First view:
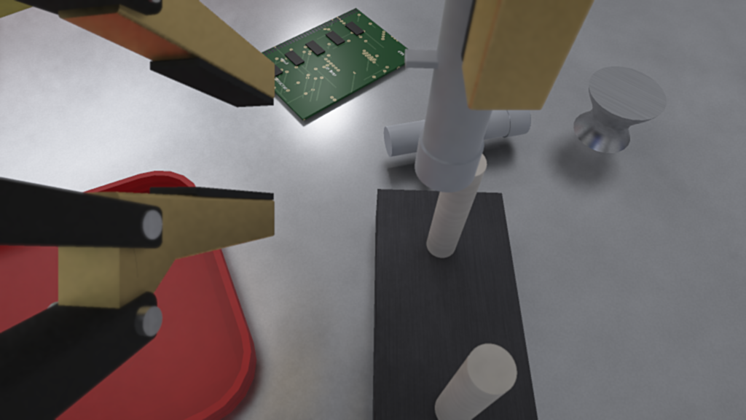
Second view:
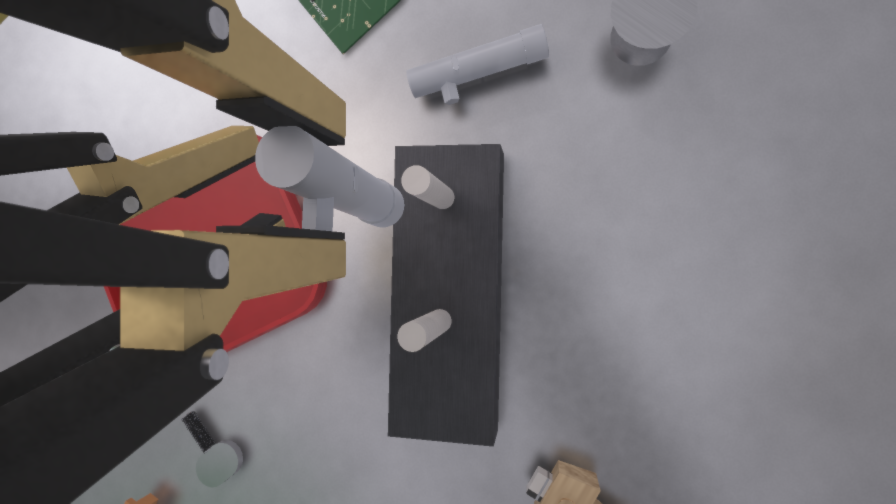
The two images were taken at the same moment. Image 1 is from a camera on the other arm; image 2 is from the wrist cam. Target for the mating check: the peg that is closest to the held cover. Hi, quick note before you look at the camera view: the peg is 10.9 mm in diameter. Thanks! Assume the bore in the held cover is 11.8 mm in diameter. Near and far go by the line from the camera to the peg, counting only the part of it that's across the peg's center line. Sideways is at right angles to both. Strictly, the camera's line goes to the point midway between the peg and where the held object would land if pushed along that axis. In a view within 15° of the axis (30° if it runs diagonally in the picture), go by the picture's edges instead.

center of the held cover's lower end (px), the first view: (444, 169)
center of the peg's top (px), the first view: (467, 161)
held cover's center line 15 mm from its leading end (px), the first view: (454, 126)
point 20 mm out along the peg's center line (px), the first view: (483, 111)
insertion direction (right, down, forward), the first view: [-0.03, 0.54, 0.84]
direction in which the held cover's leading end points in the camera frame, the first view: [-0.03, 0.58, 0.82]
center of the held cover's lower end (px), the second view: (383, 205)
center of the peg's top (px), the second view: (415, 180)
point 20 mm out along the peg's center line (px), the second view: (400, 170)
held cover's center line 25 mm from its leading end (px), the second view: (356, 192)
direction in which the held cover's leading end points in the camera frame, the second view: [0.19, 0.07, 0.98]
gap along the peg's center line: 9.8 mm
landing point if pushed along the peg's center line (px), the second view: (391, 208)
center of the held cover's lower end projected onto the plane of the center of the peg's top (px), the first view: (439, 191)
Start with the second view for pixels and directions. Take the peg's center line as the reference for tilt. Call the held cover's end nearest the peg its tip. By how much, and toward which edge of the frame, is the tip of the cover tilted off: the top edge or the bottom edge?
3° toward the bottom edge
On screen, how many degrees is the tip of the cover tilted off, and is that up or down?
3°, down
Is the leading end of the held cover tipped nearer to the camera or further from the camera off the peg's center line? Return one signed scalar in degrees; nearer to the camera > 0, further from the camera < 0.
1
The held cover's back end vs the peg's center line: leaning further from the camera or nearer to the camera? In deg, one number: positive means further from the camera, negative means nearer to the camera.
1
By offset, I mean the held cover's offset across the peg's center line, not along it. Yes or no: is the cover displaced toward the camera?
No
